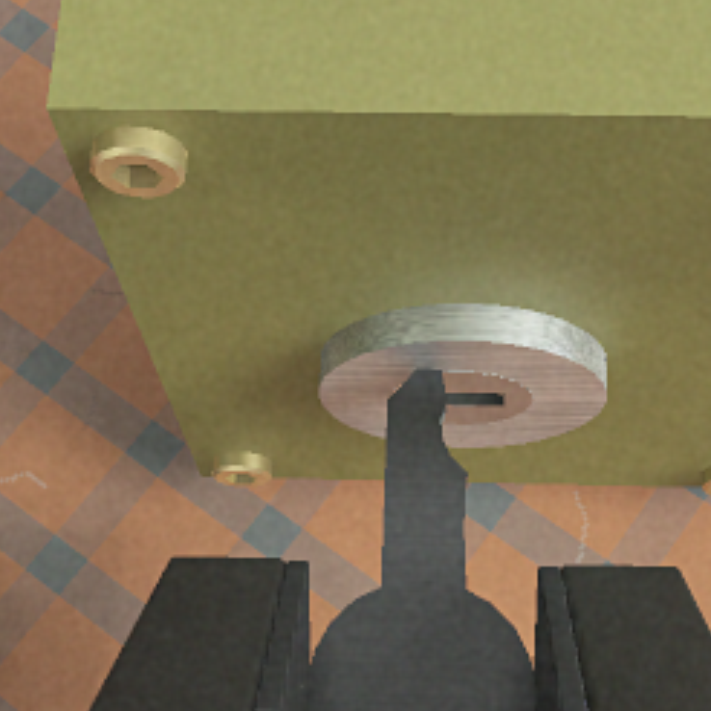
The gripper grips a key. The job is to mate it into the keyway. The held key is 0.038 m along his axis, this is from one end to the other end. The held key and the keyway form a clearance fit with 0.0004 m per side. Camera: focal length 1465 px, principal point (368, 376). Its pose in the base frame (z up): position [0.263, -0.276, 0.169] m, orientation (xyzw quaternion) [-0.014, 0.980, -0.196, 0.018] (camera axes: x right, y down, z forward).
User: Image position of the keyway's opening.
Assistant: (462, 398)
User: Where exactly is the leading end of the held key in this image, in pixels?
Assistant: (429, 374)
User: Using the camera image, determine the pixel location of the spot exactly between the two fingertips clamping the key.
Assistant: (421, 669)
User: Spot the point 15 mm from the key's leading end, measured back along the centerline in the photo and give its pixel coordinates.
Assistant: (425, 534)
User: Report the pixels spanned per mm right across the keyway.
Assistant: 10.7
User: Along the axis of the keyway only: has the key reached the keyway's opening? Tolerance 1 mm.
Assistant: Yes
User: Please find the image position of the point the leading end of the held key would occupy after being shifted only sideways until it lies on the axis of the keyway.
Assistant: (461, 400)
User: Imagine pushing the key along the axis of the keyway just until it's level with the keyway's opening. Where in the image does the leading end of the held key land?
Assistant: (429, 372)
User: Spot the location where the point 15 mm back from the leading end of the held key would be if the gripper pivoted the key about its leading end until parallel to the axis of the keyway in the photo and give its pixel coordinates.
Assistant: (425, 534)
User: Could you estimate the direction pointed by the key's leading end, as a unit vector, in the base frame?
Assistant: [-0.01, -1.00, 0.00]
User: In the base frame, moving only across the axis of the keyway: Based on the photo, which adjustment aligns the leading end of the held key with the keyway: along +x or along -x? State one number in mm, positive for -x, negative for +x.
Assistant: 3.1
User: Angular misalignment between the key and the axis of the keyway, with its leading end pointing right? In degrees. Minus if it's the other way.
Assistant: 0
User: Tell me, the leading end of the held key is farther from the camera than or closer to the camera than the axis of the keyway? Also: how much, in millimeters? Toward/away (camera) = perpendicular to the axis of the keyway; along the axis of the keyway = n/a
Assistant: 6.2 mm closer
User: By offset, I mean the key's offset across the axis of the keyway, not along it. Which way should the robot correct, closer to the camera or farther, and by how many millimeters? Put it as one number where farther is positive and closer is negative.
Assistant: +6.2 mm
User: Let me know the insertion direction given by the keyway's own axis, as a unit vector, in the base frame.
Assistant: [0.00, -1.00, 0.00]
